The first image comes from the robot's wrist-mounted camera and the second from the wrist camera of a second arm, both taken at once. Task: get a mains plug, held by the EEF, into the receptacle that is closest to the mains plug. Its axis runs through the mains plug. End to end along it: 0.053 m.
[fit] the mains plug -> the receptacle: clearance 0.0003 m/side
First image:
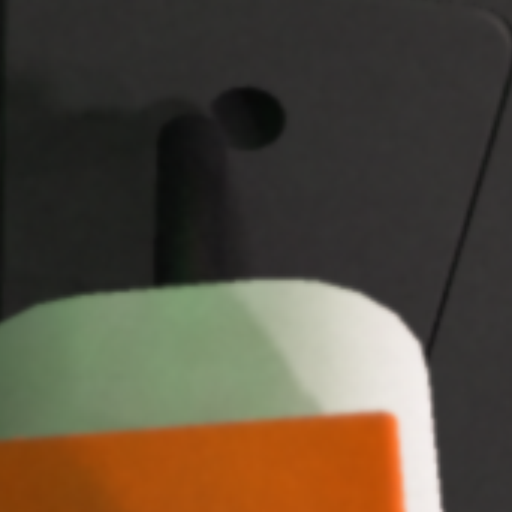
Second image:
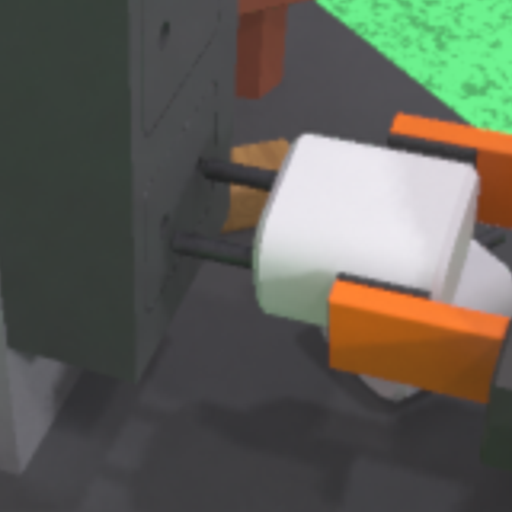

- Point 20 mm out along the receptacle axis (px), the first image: (216, 459)
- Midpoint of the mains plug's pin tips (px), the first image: (210, 248)
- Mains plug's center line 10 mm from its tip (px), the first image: (210, 359)
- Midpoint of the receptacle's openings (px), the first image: (228, 231)
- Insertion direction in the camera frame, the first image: [0.04, -0.80, 0.59]
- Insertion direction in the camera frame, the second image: [-0.94, -0.27, 0.22]
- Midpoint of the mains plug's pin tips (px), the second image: (190, 204)
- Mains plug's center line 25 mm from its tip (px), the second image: (312, 229)
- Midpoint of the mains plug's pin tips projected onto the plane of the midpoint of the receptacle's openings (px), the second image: (181, 201)
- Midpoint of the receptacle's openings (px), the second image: (181, 197)

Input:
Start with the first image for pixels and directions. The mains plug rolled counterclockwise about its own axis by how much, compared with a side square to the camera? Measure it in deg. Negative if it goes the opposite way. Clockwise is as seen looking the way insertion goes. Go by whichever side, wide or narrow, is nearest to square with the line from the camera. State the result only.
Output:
7
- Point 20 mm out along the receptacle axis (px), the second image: (278, 221)
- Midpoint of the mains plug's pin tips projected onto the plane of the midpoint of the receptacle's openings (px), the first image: (211, 230)
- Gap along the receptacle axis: 1.8 mm

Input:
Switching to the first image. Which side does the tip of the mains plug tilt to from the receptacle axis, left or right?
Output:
Left

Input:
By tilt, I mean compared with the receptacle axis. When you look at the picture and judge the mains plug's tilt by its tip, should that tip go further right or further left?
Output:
The tip should go further right.

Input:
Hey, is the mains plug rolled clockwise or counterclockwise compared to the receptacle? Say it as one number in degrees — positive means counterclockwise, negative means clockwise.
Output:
13

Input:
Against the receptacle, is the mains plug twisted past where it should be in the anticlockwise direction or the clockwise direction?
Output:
anticlockwise
